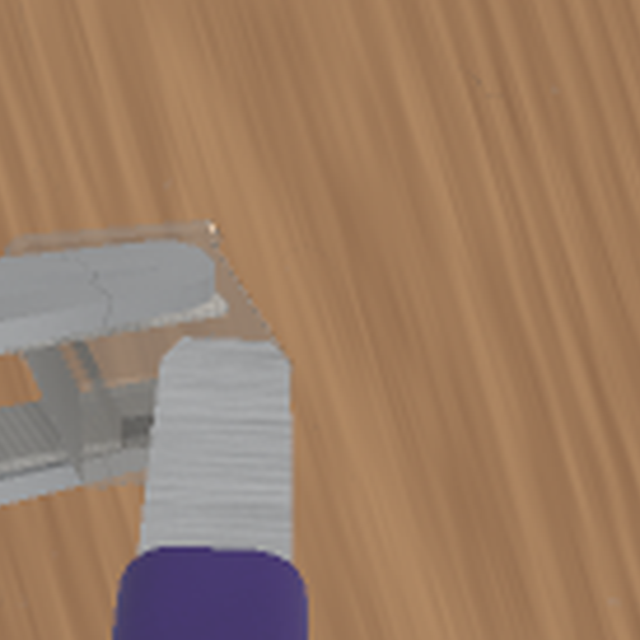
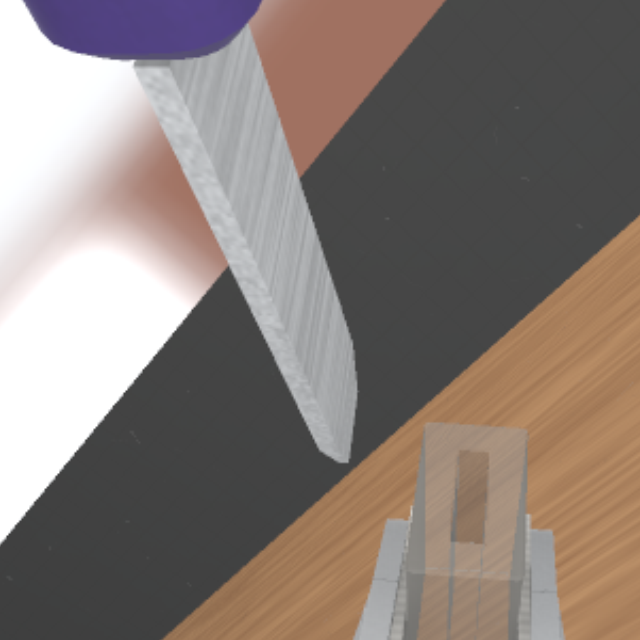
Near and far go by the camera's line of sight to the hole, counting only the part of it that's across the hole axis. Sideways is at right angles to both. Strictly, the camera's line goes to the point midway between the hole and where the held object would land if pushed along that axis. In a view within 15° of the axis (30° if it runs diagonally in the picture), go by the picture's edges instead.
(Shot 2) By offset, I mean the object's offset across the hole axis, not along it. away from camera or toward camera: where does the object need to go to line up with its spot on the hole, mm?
toward camera, 3.6 mm
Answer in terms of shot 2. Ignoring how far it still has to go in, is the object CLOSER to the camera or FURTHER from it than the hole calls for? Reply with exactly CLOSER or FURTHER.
FURTHER
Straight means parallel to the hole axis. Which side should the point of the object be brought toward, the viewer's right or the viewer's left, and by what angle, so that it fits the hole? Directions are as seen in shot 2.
The viewer's left, 7°
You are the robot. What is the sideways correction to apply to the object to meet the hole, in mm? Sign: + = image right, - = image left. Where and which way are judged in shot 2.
+16.4 mm
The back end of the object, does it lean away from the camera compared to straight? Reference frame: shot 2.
No
